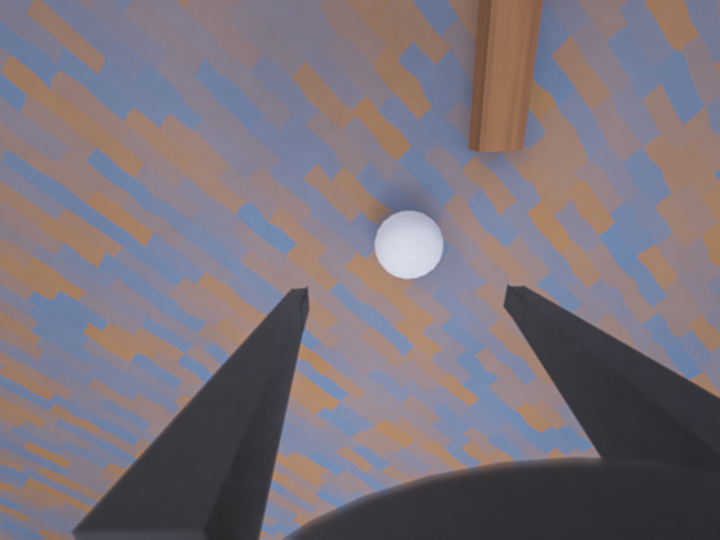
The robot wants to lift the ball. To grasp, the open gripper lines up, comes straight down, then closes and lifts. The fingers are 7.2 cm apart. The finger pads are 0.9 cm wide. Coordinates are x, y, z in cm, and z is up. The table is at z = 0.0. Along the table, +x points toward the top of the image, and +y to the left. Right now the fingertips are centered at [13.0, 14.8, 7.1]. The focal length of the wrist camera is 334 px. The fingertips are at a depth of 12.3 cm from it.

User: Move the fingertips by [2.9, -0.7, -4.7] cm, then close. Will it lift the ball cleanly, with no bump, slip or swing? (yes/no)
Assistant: no
